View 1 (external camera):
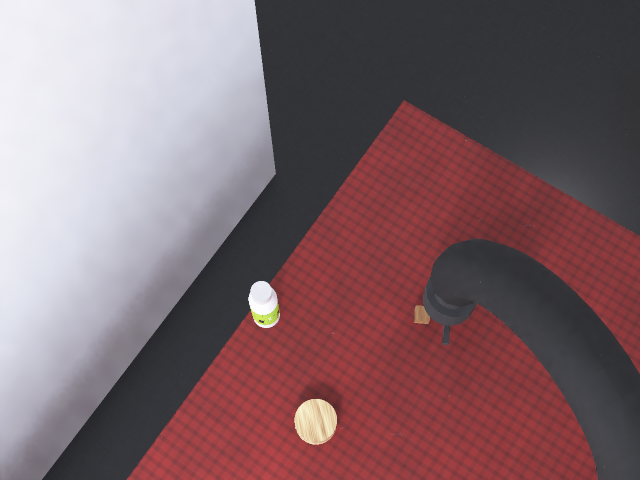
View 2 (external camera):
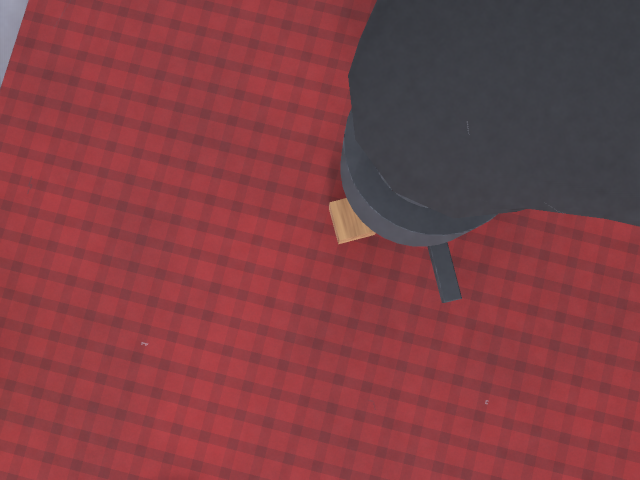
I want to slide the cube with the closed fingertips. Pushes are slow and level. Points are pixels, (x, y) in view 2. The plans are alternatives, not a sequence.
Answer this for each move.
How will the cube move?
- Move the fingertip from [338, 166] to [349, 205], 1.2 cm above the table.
It slides along with almost no turn.
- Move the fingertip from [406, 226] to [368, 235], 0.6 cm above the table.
It slides, and turns clockwise by about 20° (seen from above).
